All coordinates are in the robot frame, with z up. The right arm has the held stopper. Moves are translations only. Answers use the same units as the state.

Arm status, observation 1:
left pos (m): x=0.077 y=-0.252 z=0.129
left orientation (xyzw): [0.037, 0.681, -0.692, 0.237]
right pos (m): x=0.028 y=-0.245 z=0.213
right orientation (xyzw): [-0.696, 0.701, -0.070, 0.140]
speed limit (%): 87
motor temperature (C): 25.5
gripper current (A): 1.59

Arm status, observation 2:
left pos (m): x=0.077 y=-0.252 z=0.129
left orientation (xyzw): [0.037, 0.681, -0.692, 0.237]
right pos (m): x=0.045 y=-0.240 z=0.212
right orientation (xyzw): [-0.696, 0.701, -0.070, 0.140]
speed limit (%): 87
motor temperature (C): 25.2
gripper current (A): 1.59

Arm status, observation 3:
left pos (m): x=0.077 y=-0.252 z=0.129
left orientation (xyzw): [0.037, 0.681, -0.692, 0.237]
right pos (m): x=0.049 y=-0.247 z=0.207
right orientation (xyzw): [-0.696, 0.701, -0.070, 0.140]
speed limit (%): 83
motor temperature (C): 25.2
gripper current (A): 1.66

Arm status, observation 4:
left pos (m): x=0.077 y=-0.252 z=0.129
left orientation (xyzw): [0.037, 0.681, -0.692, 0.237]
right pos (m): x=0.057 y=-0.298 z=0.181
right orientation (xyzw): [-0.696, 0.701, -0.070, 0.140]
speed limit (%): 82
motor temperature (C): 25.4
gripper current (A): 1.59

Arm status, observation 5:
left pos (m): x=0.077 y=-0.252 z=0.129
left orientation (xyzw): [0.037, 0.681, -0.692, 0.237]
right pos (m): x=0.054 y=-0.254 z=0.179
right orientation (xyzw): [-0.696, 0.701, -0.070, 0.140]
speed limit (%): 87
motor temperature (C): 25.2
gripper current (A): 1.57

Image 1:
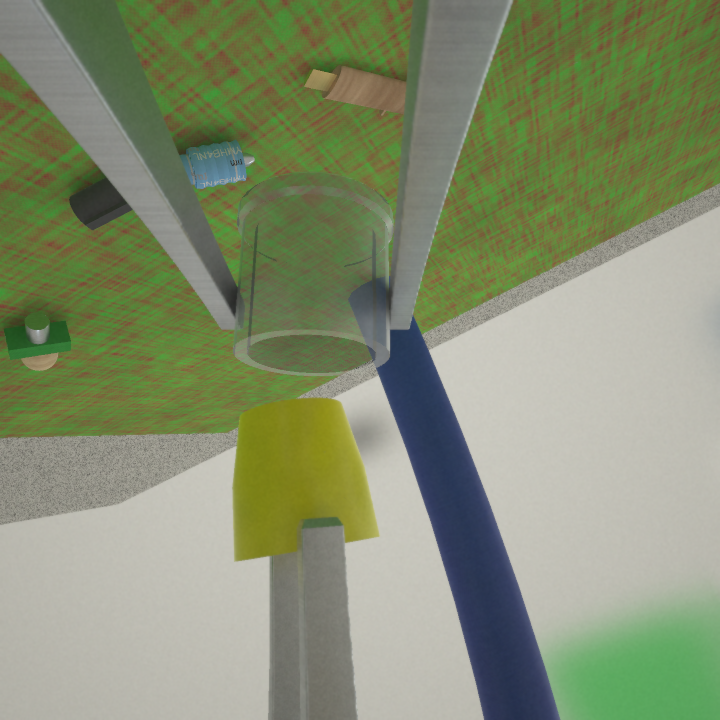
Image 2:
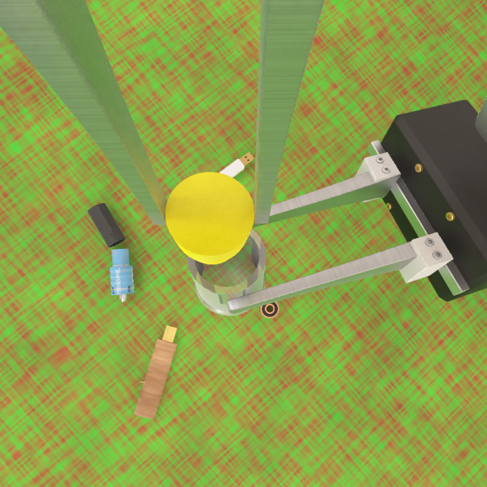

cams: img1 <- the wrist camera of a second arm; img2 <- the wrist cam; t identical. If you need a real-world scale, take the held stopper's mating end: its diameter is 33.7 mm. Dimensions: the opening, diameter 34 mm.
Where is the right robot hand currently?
x=0.054 y=-0.254 z=0.179

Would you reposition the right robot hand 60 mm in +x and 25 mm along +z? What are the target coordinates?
x=0.114 y=-0.254 z=0.204

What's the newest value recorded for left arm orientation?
[0.037, 0.681, -0.692, 0.237]
